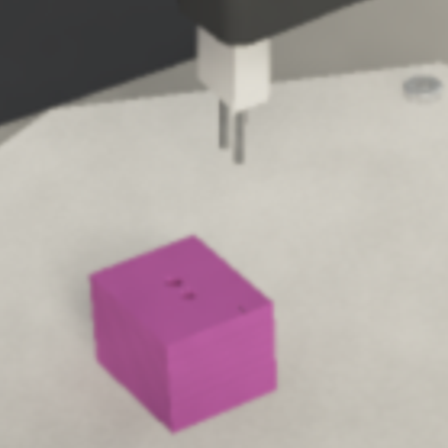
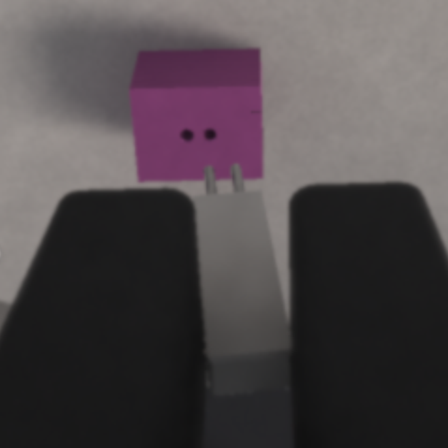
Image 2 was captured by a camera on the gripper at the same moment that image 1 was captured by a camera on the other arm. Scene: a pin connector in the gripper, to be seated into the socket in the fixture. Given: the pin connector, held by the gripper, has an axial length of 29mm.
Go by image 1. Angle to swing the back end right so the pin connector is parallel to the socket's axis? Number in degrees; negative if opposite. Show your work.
Tip at (231, 154)
10 mm back along its center line: (233, 64)
If it were straight, that would be at (227, 59)
The difference has a component of 5.7 px right
At about 11.34 px/mm, that's 5.7 / 11.34 = 0.5 mm
Its back end leans asin(0.5 / 10) = 3° that way, so its tip points left
So: -3
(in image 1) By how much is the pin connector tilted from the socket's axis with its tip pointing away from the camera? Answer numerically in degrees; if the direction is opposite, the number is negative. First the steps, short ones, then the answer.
Tip at (231, 154)
10 mm back along its center line: (233, 64)
If it were straight, that would be at (227, 59)
The difference has a component of 5.1 px toward the camera
At about 5.72 px/mm, that's 5.1 / 5.72 = 0.9 mm
Its back end leans asin(0.9 / 10) = 5° that way, so its tip points away from the camera
So: 5
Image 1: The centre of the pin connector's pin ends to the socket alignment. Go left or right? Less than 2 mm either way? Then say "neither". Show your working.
Tip at (231, 154), socket at (180, 288)
Gap along the axis ≈ 15.0 mm
Pushed straight in, it lands at (238, 289)
Its miss has a component of 57.5 px right
Scale that way ≈ 10.77 px/mm
Offset = 57.5 / 10.77 = 5.3 mm
So: Left
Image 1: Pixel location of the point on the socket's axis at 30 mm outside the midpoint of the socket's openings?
(163, 8)
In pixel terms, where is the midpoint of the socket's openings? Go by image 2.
(197, 135)
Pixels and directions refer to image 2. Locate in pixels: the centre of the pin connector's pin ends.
(222, 169)
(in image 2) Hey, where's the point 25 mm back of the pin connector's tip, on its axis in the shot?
(246, 336)
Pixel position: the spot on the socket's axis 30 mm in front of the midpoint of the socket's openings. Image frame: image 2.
(179, 303)
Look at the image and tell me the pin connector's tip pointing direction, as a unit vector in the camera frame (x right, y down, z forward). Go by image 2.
[-0.14, -0.47, 0.87]
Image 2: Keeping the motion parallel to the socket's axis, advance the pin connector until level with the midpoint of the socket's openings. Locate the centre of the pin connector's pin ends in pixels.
(226, 99)
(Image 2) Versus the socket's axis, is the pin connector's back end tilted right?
Yes
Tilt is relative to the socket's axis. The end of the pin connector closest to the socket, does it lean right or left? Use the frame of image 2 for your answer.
It leans left.
